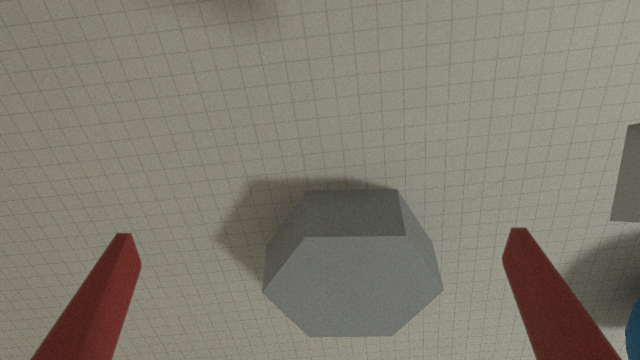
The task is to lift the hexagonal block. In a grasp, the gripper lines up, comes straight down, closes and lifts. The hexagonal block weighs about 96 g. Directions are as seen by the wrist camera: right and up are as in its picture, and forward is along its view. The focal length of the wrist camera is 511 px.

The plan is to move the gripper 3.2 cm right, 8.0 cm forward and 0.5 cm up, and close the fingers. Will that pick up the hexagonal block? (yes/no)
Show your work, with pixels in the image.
Open fingertips: [286, 209] and [512, 206]
Their height above the table: 1.3 cm
Way in: clear.
The fingers overlap it by 1.4 cm from their tips.
They only catch its edge, so the first finger pushes it aside.
Answer: no

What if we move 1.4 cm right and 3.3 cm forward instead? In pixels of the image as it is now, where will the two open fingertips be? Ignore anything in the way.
[220, 233] and [513, 229]

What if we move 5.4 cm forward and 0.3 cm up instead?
[191, 219] and [450, 216]

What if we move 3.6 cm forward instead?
[177, 232] and [464, 228]

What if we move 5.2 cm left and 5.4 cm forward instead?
[43, 227] and [303, 223]
